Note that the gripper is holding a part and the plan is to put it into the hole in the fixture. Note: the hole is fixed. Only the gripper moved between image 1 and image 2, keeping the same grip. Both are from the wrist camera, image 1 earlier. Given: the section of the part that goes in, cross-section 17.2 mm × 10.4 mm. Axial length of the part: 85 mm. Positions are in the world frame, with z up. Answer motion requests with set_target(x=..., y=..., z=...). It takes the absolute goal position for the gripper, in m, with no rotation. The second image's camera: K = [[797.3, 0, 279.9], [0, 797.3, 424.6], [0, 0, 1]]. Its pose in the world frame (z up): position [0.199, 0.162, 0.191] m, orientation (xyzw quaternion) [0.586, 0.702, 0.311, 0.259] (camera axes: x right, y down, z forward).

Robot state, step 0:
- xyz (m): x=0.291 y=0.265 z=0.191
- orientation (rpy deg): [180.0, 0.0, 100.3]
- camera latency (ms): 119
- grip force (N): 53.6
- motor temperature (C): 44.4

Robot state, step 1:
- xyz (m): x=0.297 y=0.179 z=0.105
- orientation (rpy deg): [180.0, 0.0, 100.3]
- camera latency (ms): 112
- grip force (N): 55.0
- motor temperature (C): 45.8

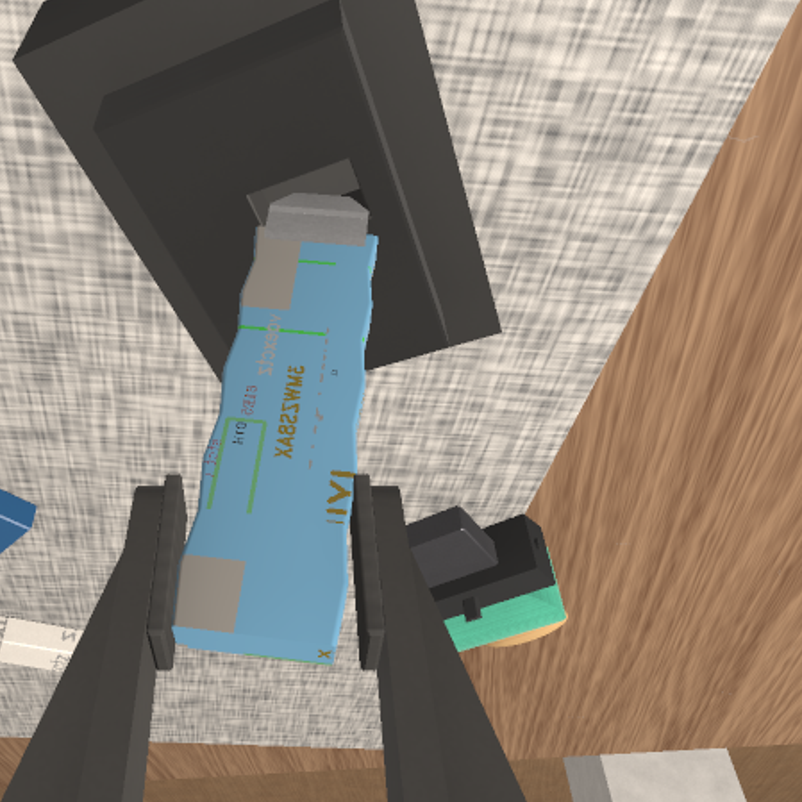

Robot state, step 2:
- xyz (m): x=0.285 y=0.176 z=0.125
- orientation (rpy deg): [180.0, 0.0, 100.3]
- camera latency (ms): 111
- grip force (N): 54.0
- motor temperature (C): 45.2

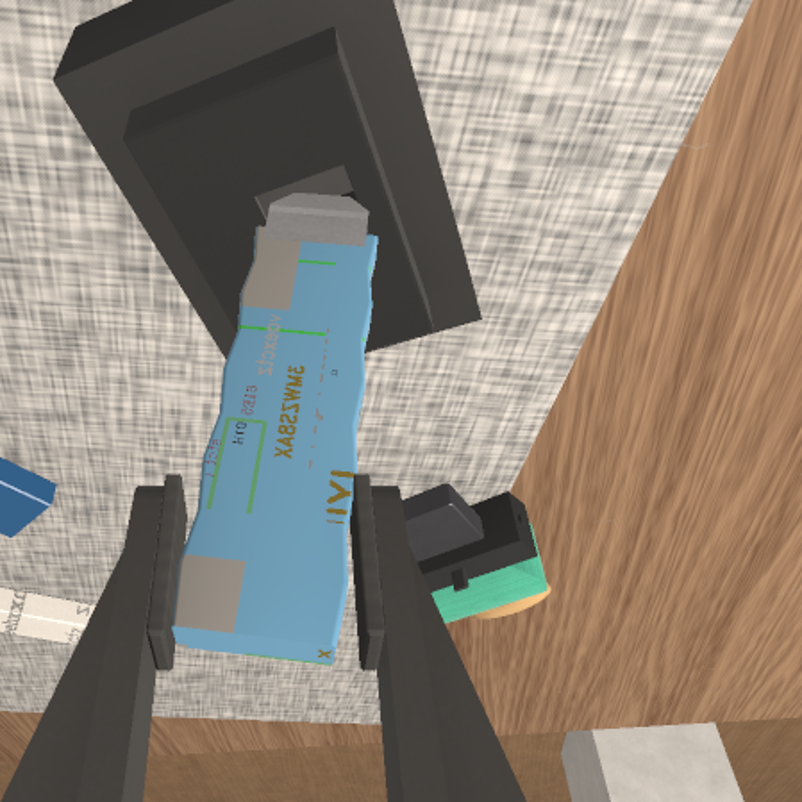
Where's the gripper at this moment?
x=0.285 y=0.176 z=0.125

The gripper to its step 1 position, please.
set_target(x=0.297, y=0.179, z=0.105)

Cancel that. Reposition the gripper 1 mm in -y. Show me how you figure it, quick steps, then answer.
Now at x=0.285 y=0.176 z=0.125
Move by x=0.000 y=-0.001 z=0.000
x: 0.285 + 0.000 = 0.285
y: 0.176 - 0.001 = 0.175
z: 0.125 + 0.000 = 0.125
=> set_target(x=0.285, y=0.175, z=0.125)
